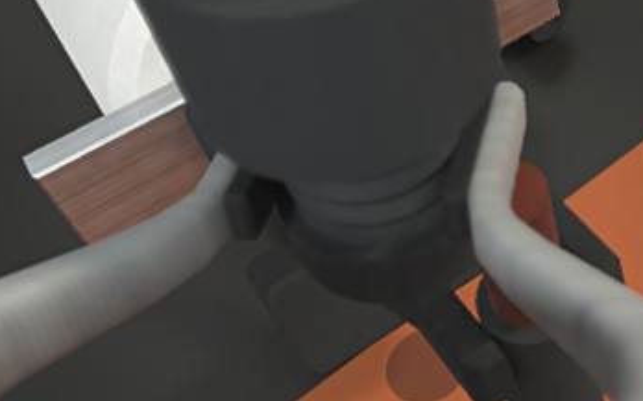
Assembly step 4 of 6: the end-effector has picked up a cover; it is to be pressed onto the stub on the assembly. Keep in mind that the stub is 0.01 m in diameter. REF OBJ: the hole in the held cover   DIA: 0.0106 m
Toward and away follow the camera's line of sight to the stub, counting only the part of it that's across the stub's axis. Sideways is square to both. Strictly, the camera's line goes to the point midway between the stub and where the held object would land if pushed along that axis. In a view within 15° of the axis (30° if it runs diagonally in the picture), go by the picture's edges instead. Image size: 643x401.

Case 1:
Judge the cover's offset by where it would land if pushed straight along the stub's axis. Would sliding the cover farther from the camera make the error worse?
No

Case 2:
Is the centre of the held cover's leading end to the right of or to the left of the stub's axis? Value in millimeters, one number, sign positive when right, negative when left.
-11.5

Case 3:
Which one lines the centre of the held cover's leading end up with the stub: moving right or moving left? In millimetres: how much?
right, 11.5 mm

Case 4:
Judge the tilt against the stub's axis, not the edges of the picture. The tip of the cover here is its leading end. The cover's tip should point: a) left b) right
b

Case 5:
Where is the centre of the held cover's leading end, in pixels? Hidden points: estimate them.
(397, 217)

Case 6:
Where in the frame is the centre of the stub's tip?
(504, 194)

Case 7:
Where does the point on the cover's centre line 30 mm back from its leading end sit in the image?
(332, 12)

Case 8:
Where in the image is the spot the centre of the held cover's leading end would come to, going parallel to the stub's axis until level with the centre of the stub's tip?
(413, 256)
